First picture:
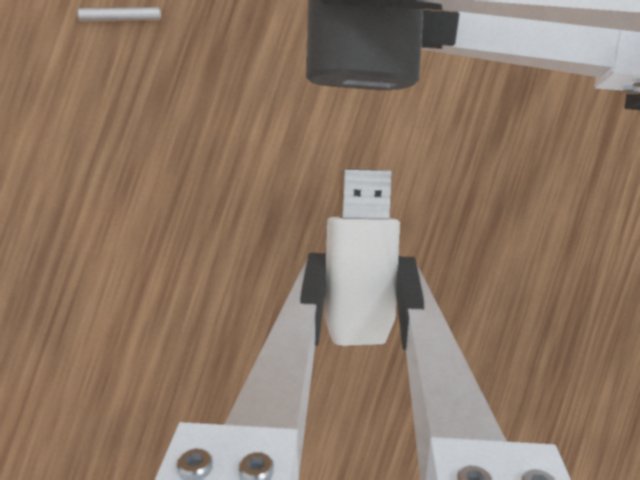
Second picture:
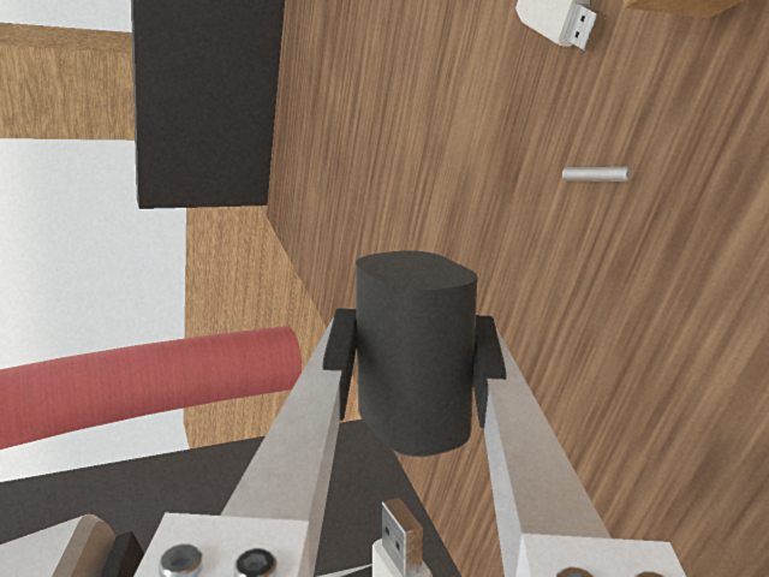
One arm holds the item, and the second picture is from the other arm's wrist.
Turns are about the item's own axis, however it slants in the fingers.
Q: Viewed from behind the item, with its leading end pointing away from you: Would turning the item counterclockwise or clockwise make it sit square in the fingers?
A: Counterclockwise
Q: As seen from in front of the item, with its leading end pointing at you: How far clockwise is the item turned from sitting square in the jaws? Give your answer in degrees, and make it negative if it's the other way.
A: -17
